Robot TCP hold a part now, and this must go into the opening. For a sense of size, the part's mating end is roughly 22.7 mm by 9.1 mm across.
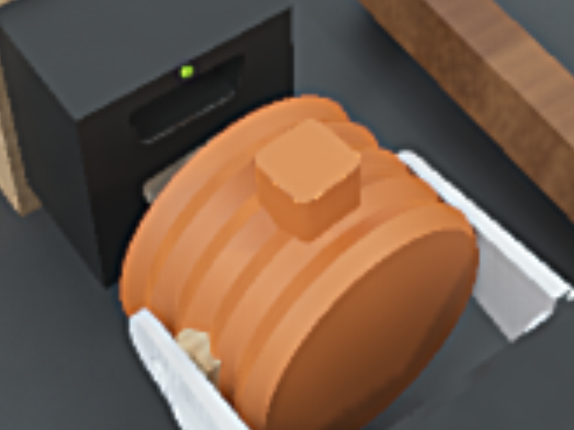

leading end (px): (192, 168)
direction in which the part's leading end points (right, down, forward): [-0.69, -0.50, 0.52]
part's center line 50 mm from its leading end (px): (376, 343)
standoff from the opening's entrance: 7.9 mm
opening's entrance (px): (189, 100)
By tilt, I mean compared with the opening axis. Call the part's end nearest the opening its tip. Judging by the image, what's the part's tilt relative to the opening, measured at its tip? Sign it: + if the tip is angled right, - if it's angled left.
-6°
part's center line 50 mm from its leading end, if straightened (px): (356, 365)
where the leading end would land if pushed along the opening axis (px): (169, 140)
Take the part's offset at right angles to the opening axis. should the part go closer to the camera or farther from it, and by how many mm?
closer to the camera, 5.9 mm
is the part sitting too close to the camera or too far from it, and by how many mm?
too far from the camera, 5.9 mm
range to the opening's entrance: 29.5 cm
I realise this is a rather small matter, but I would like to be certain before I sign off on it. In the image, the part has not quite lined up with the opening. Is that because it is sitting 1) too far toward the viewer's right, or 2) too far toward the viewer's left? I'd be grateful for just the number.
2
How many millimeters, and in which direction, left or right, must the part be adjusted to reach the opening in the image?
7.3 mm, right
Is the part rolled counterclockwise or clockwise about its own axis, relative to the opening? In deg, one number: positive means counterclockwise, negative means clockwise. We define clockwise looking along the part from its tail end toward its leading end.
0
